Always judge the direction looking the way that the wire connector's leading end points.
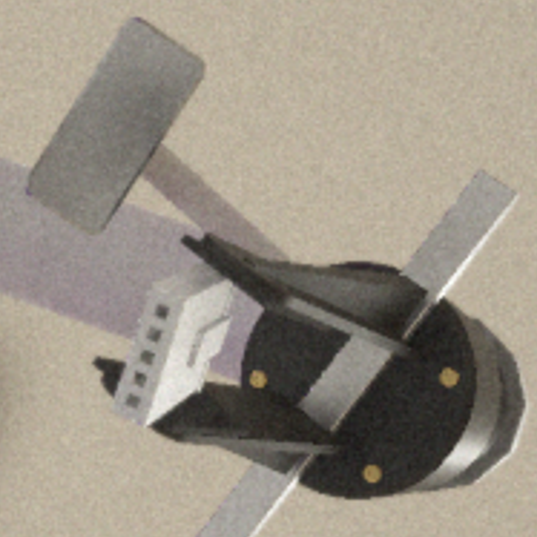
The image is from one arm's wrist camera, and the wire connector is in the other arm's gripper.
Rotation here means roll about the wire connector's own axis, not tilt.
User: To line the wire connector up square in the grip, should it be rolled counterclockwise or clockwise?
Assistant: Counterclockwise
